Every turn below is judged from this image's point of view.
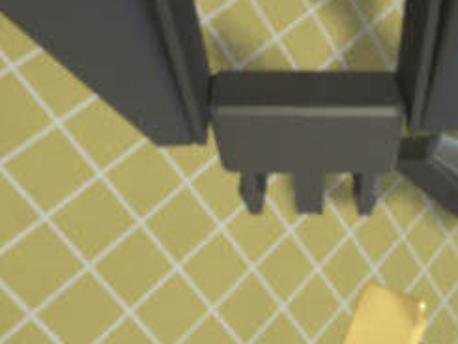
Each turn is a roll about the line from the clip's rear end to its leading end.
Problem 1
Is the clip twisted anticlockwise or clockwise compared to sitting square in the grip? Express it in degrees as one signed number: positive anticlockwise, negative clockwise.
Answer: -4
